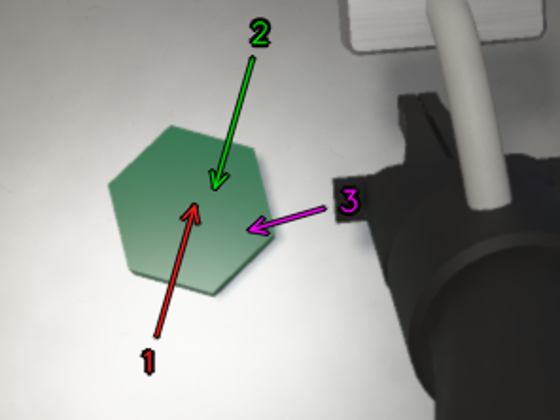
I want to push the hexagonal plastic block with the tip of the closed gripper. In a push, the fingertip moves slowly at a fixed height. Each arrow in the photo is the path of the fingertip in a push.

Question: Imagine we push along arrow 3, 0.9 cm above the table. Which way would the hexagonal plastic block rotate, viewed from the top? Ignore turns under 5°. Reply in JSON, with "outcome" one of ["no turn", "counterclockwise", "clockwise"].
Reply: {"outcome": "clockwise"}
